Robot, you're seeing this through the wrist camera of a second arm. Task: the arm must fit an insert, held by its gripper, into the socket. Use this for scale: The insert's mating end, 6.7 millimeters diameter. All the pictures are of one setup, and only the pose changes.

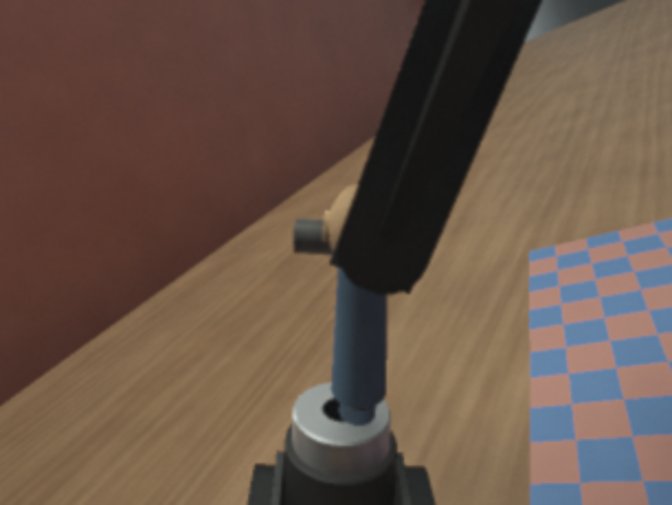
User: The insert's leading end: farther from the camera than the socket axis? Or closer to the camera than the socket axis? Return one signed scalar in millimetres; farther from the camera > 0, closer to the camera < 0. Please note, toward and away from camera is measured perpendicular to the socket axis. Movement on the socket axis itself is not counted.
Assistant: -1.5
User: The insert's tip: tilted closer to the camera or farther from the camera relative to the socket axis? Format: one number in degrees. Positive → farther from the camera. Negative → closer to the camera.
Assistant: 5
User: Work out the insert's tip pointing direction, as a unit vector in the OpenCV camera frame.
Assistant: [-0.01, 0.96, 0.28]
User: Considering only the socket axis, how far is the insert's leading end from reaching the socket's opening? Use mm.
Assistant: 0.4 mm

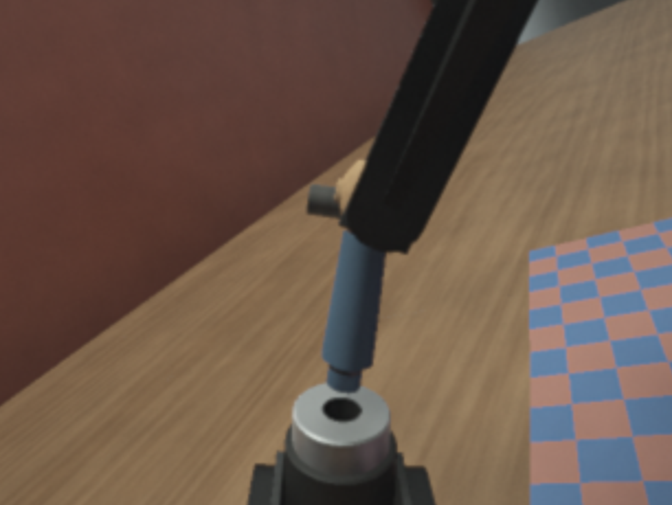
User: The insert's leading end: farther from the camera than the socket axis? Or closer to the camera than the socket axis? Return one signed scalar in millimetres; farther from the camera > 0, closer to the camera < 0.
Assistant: 2.6
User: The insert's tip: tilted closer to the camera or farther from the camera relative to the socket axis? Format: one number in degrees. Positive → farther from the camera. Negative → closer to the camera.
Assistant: -7
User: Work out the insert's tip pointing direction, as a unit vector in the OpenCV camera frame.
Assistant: [-0.14, 0.99, 0.08]
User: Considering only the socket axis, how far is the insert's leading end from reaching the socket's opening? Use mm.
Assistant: 3.4 mm

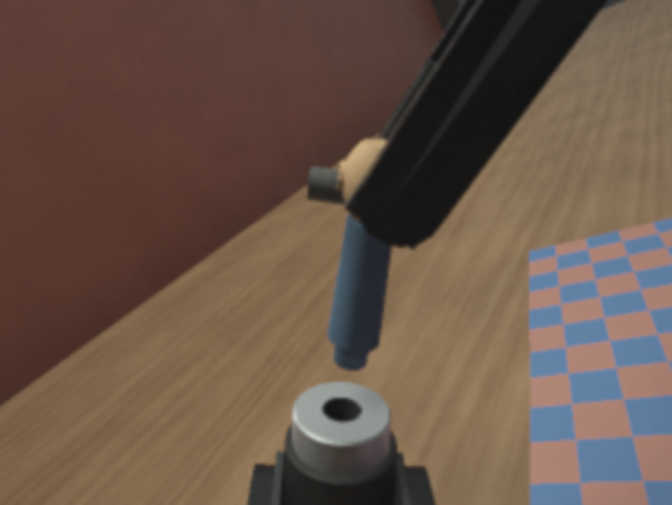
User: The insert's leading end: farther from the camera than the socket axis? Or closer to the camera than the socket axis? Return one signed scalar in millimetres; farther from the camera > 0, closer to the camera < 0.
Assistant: 4.4
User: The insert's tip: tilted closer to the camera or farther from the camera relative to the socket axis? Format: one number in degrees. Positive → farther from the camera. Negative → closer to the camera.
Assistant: 7
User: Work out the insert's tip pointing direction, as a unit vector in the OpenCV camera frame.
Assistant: [-0.10, 0.94, 0.31]
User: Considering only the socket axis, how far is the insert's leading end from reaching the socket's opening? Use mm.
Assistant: 7.8 mm

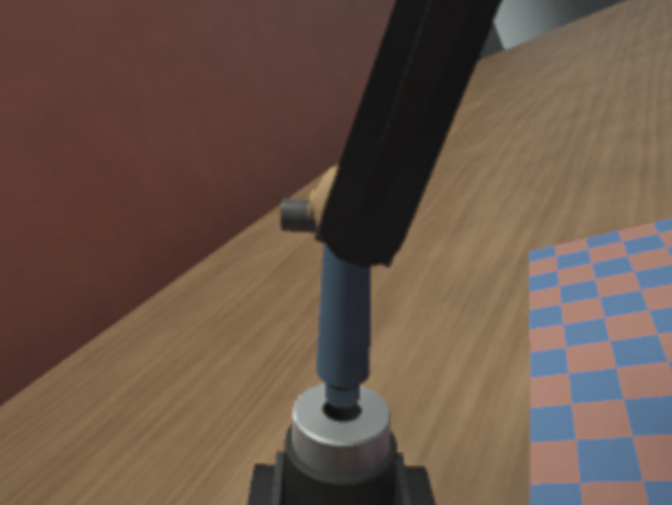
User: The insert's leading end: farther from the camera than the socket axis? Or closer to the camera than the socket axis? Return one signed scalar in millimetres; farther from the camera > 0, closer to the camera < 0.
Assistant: 0.0
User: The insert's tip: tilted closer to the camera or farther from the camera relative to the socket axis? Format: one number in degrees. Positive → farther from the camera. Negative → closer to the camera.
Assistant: 0
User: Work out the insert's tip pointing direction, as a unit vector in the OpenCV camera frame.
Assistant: [-0.02, 0.98, 0.20]
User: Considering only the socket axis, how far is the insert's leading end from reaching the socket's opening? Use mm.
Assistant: 2.6 mm

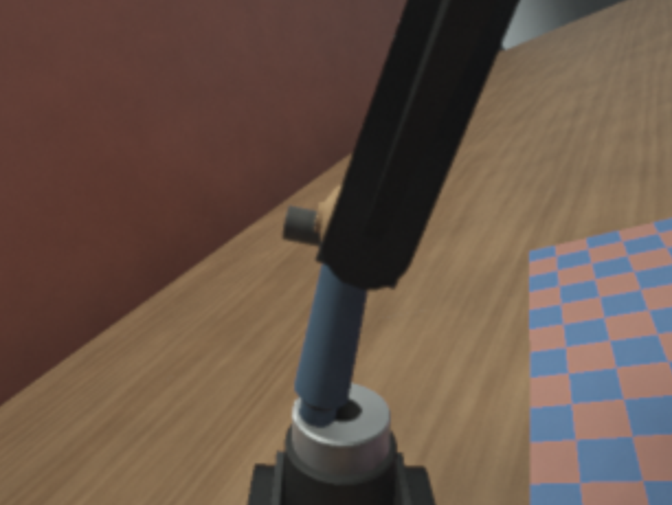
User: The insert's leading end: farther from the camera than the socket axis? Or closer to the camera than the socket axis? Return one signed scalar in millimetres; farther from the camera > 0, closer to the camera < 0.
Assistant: -3.7
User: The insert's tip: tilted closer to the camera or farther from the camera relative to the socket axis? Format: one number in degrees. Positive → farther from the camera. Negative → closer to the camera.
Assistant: 1
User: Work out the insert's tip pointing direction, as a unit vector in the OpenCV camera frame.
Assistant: [-0.18, 0.96, 0.21]
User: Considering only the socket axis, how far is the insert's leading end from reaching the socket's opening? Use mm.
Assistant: 1.1 mm
